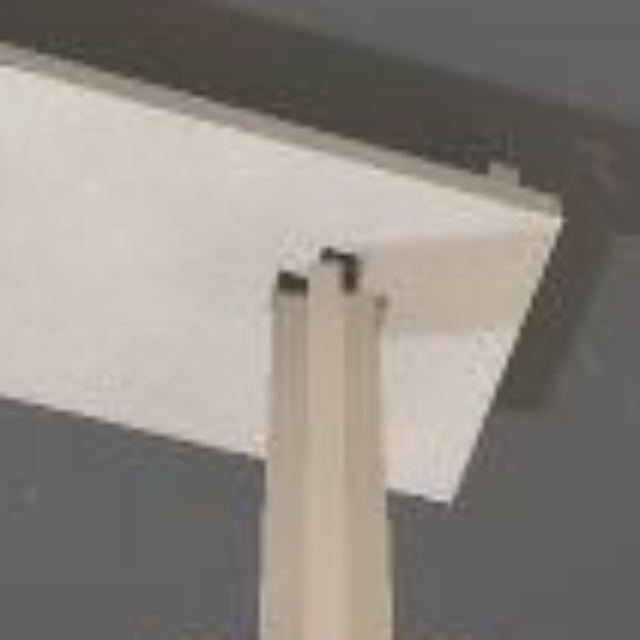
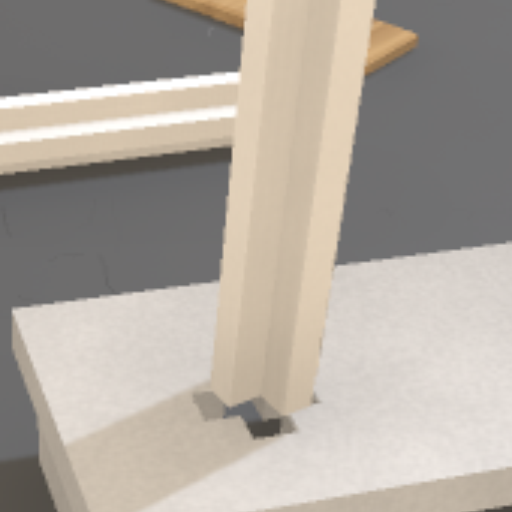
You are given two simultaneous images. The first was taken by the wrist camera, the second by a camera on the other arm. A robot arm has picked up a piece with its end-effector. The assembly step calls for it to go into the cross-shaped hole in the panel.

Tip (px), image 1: (325, 305)
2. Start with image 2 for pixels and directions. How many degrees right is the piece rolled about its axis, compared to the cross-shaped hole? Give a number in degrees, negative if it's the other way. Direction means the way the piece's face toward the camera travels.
16
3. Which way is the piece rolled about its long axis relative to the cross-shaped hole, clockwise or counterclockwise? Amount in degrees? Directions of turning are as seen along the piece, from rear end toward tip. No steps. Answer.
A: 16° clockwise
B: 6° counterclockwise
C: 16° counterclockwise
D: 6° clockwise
C
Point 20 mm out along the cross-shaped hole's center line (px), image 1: (329, 406)
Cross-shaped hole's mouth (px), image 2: (254, 396)
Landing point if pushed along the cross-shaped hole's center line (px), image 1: (325, 298)
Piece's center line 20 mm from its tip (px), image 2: (286, 206)
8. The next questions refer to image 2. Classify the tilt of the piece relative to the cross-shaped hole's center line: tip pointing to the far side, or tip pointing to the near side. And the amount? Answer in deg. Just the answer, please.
0°
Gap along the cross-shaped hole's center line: 0.15 cm
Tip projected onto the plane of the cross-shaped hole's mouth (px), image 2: (261, 399)
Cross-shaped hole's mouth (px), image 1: (329, 304)
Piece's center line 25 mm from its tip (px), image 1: (325, 437)
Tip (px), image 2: (263, 387)
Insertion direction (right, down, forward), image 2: [-0.03, 0.77, 0.64]
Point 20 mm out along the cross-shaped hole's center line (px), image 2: (276, 218)
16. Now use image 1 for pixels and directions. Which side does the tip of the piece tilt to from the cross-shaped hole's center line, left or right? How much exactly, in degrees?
0°
